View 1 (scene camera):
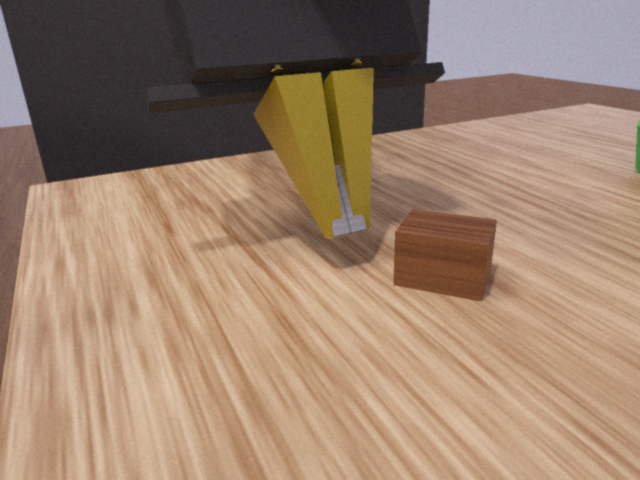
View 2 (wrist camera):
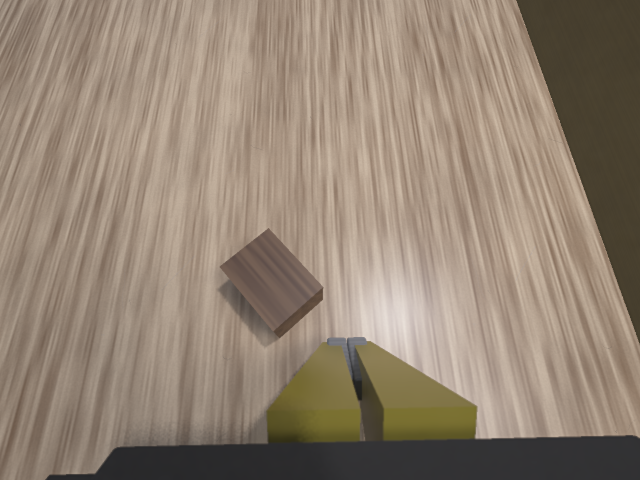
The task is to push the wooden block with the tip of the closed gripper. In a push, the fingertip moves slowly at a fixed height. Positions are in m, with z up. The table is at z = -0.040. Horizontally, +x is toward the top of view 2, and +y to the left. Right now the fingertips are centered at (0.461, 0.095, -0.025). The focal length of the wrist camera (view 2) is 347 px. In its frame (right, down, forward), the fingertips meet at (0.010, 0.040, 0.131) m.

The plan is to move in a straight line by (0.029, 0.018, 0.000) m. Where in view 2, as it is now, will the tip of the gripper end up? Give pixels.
(299, 271)

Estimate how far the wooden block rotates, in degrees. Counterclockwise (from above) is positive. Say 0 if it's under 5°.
20
